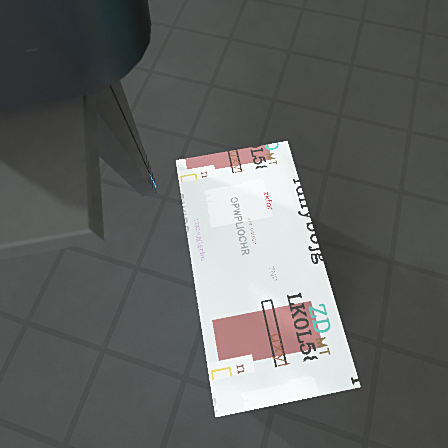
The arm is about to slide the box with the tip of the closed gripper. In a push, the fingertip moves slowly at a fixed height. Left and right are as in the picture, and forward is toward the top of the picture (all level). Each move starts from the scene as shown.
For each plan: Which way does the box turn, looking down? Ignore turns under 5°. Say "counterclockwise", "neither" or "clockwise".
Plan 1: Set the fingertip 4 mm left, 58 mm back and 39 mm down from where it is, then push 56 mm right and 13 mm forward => neither
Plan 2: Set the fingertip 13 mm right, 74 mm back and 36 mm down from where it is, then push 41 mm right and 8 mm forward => counterclockwise
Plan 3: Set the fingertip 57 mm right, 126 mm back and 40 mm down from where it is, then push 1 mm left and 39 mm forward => neither
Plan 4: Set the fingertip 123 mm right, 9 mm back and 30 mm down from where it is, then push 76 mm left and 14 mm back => counterclockwise
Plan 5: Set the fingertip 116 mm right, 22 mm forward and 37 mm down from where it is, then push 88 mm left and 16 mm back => counterclockwise
